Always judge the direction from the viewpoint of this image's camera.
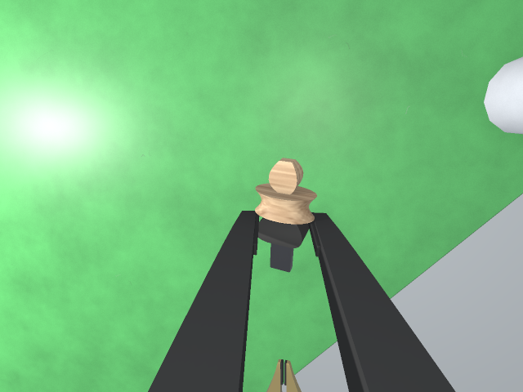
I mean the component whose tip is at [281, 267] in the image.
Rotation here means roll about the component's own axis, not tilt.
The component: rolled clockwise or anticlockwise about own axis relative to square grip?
Clockwise
